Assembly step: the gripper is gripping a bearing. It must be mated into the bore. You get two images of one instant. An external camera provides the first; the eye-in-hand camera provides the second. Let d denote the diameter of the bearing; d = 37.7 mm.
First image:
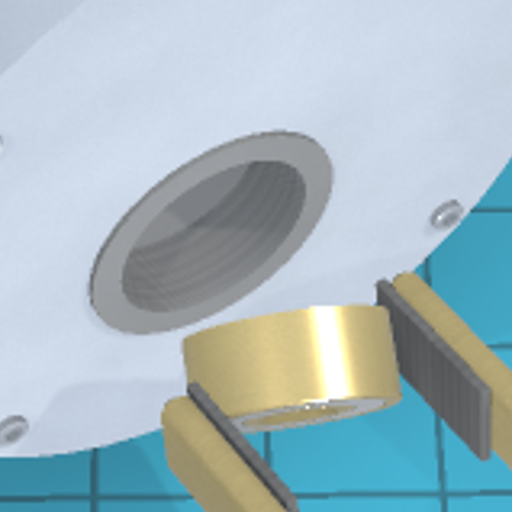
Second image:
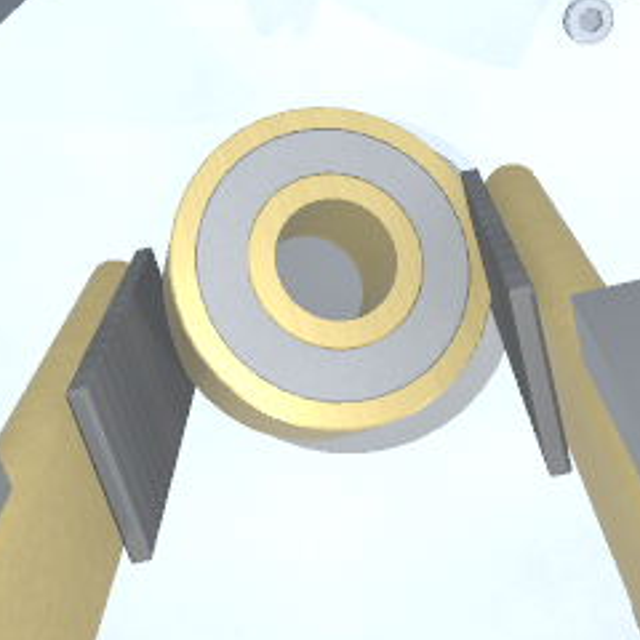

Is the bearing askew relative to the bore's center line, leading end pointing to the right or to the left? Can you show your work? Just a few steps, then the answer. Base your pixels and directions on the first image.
Leading end at [284, 327]
10 mm back along its center line: [293, 381]
If it were straight, that would be at [314, 367]
The difference has a component of 25.3 px to the left
At about 5.61 px/mm, that's 25.3 / 5.61 = 4.5 mm
Its rear end leans asin(4.5 / 10) = 27° that way, so its leading end points to the right
Answer: right
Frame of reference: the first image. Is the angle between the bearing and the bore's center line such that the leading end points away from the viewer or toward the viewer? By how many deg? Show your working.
If it were straight, the bearing would be seen about 63° from end-on
It's seen about 82° from end-on
Its rear end leans 82 - 63 = 19° away from the viewer, so its leading end points toward the viewer
Answer: toward, 19°
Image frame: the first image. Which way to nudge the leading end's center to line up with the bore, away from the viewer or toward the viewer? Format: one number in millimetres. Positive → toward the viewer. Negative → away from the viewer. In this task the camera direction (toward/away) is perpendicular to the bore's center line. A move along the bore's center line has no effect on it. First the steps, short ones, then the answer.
The first image: leading end at [284, 327], bore at [214, 237]
The second image: leading end at [308, 289], bore at [348, 295]
Let g be the gap along the axis, d the offset away from the first image's camera, and s the offset to the right in the first image
s ≈ 0.8 mm
In the first image it looks 20.4 mm out along the axis: 0.87 g + 0.49 d = 20.4
In the second image it looks -1.1 mm out along the axis: 0.29 g - 0.82 d + 0.49 s = -1.1
Solving: g = 18.7 mm, d = 8.4 mm
Answer: 8.4
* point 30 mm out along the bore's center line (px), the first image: [302, 358]
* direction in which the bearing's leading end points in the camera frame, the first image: [-0.15, -0.97, 0.18]
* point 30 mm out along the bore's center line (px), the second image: [352, 371]
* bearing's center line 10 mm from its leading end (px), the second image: [325, 271]
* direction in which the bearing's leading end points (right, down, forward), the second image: [-0.20, 0.35, 0.91]
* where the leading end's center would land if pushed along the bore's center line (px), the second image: [311, 253]
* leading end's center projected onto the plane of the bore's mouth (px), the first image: [231, 253]
